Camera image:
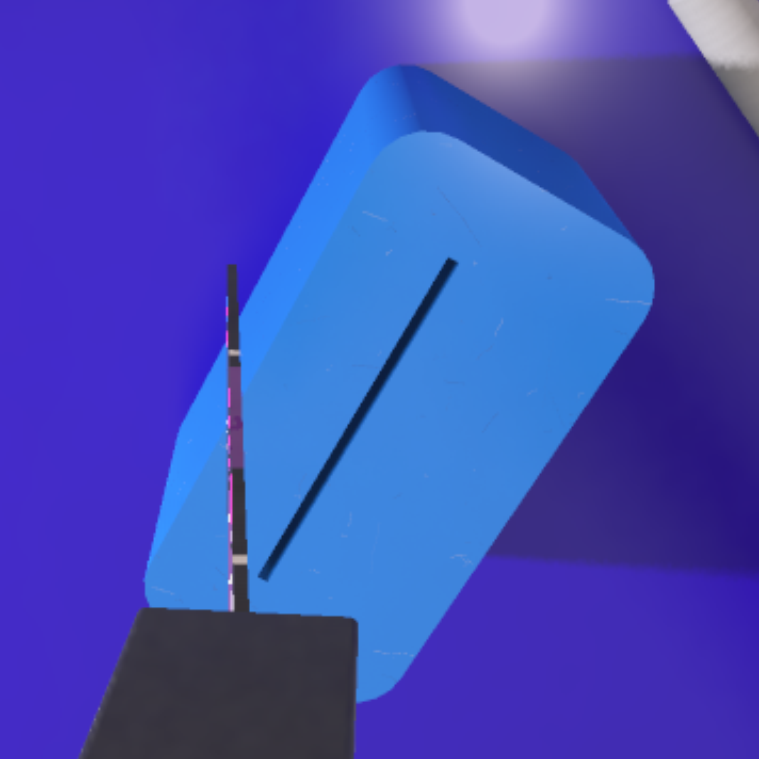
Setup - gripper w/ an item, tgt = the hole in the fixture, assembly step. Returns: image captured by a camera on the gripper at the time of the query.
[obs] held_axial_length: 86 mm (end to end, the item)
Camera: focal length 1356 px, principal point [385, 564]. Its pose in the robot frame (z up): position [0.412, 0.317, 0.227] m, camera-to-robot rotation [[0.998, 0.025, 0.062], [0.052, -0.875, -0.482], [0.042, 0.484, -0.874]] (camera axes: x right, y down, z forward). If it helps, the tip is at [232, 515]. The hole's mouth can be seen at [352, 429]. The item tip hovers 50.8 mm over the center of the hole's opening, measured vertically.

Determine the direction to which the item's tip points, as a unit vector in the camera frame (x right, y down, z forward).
[-0.10, -0.56, 0.82]
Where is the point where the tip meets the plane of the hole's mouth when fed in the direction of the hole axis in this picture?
[253, 344]
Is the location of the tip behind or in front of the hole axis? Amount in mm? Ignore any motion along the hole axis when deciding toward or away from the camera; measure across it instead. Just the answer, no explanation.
In front, 11.8 mm
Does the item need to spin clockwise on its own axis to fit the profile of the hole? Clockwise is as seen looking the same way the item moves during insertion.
Yes
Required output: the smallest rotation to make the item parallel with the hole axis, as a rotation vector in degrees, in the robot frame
[-5, -4, 0]
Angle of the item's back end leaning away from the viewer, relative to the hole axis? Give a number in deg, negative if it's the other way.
5
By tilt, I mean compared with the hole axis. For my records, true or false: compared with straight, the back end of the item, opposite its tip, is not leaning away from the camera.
False
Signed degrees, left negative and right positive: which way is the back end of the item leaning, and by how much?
+4°
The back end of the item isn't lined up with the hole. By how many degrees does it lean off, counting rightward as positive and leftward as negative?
+4°
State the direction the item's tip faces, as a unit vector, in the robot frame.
[-0.07, 0.09, -0.99]
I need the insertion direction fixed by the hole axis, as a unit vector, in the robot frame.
[0.00, 0.00, -1.00]
